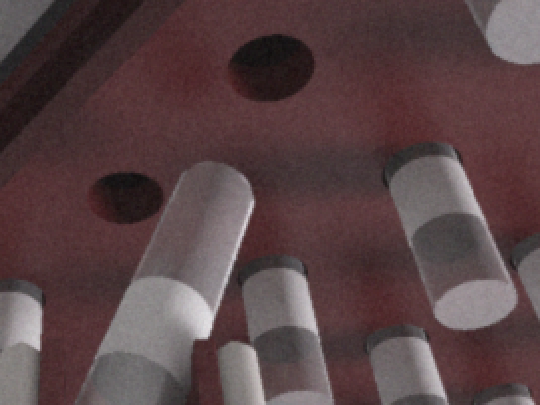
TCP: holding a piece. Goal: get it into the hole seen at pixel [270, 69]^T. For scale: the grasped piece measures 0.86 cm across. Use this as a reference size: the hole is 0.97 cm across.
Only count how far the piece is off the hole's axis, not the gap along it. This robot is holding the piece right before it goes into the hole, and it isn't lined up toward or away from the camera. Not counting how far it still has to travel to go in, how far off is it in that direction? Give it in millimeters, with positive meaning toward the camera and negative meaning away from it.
-8 mm
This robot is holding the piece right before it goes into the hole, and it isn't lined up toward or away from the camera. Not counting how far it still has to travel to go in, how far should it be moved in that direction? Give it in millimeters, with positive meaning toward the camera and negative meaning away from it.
+8 mm
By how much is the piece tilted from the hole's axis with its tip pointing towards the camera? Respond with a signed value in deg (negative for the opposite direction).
-9.2
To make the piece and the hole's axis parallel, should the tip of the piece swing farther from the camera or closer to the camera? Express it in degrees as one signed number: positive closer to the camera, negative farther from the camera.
9.2
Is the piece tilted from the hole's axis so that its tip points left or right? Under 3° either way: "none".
Right
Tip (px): (217, 189)
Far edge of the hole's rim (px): (275, 101)
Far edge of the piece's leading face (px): (221, 215)
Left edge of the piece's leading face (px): (184, 188)
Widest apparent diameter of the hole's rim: 88 px
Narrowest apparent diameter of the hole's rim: 67 px
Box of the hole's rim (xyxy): [227, 34, 314, 102]
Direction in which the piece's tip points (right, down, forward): [0.35, -0.56, 0.75]
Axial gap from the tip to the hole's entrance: 9 mm
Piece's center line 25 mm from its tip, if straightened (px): (246, 390)
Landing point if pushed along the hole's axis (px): (209, 132)
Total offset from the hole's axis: 11 mm
